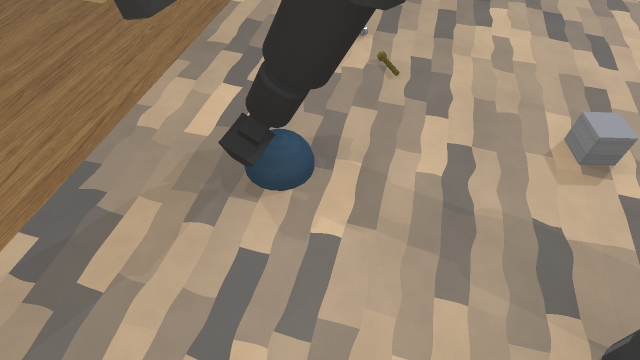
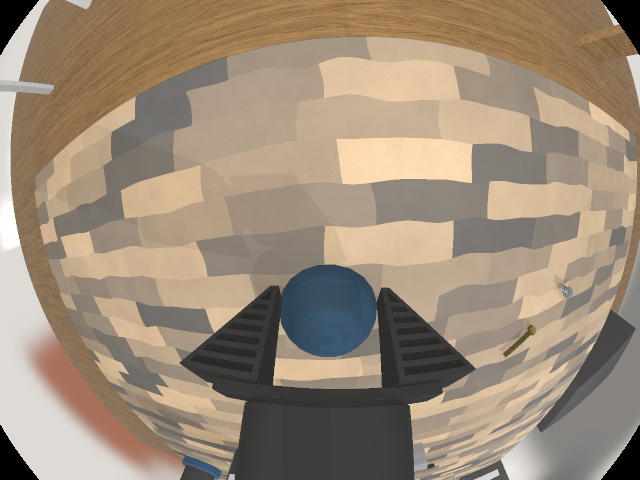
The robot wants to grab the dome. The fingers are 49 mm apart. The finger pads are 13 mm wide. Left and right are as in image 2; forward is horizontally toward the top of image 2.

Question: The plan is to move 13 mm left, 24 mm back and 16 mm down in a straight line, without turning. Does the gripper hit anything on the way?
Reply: Yes.
